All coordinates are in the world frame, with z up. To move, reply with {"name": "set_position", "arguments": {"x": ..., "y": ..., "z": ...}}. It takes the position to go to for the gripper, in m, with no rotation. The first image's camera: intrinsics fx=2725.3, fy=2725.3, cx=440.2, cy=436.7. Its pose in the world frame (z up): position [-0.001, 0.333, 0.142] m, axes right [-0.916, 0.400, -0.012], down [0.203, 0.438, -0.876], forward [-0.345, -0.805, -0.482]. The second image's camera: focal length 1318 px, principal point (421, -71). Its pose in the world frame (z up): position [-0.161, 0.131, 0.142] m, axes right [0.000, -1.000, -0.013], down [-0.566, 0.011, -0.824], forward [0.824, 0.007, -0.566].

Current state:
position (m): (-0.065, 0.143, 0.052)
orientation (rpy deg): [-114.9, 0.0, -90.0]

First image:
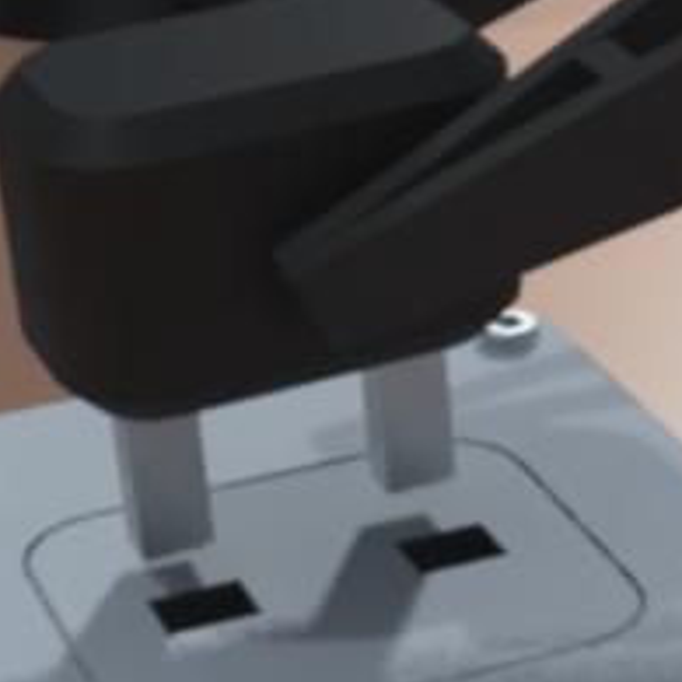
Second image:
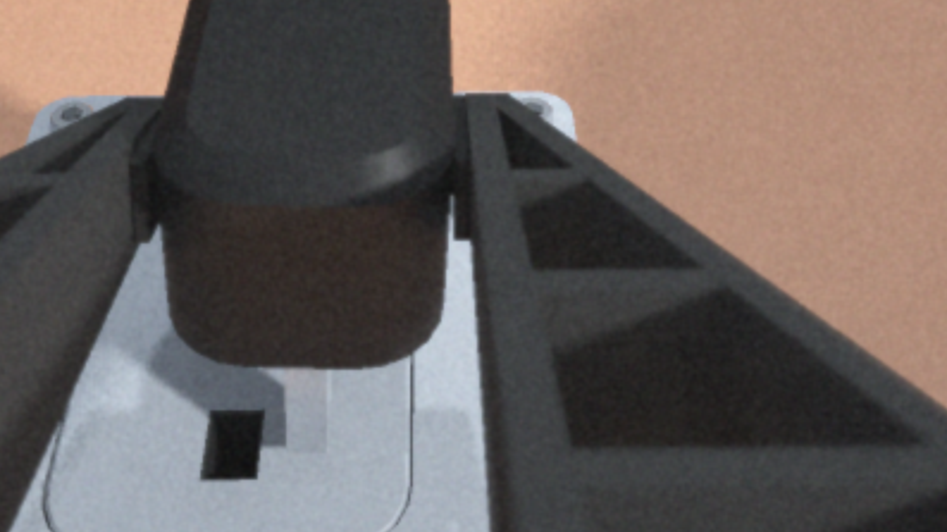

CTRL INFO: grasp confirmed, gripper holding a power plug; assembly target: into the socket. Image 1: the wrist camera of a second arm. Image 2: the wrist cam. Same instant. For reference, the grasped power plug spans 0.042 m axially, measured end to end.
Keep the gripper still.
{"name": "set_position", "arguments": {"x": -0.065, "y": 0.143, "z": 0.052}}
